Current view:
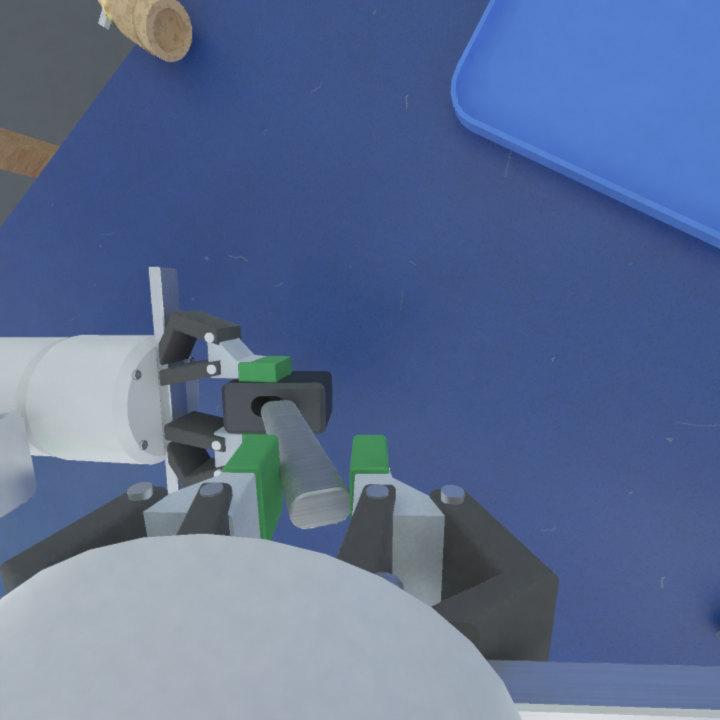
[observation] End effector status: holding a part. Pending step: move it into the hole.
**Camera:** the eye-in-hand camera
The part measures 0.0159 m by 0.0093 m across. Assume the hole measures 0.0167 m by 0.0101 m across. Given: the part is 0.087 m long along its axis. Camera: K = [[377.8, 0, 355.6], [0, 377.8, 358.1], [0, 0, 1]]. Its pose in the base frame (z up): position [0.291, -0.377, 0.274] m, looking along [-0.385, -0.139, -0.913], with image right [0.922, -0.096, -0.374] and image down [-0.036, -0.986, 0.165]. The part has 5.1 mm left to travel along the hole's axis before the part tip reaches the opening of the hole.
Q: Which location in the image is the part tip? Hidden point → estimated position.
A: (278, 410)
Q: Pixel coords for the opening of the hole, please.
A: (268, 406)
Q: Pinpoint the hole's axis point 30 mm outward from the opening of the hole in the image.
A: (247, 427)
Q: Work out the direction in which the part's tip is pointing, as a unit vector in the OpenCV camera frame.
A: [-0.31, -0.14, 0.94]
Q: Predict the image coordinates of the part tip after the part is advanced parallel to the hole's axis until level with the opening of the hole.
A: (281, 407)
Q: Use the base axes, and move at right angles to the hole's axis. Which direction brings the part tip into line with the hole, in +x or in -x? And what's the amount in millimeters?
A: -x, 5.7 mm
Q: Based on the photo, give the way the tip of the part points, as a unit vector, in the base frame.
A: [-0.65, 0.04, -0.76]
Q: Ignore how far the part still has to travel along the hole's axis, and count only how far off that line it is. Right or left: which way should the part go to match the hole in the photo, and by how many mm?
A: Left, 6.1 mm
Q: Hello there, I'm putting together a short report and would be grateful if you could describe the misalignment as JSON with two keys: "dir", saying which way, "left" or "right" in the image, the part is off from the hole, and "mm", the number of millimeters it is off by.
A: {"dir": "right", "mm": 6.1}
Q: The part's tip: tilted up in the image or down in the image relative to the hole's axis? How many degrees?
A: up, 0.3°
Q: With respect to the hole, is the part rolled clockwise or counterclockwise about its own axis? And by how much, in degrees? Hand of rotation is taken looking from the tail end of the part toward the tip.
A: 0.0°
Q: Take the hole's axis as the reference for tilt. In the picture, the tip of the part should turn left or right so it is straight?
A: right
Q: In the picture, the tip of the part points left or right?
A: left
